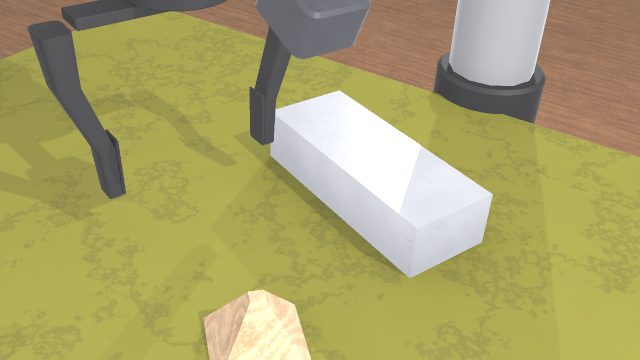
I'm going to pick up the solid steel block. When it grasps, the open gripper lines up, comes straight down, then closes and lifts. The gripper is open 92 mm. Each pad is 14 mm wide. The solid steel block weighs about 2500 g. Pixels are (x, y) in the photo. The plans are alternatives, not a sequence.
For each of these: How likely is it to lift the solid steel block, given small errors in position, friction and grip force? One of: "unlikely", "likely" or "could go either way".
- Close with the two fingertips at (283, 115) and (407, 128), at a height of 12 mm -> unlikely
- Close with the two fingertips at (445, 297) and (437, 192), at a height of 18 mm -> unlikely
